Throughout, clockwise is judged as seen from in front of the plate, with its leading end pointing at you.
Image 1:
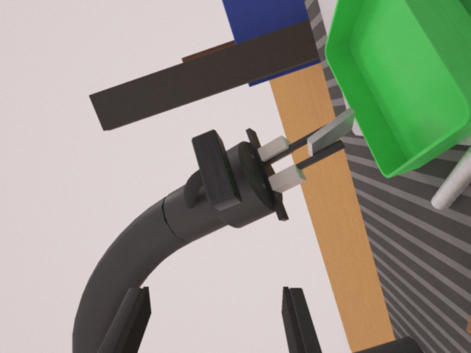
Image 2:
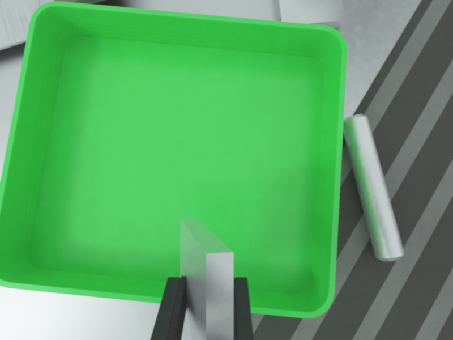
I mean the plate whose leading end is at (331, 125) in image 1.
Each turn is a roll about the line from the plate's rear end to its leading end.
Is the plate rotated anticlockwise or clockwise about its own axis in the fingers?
anticlockwise
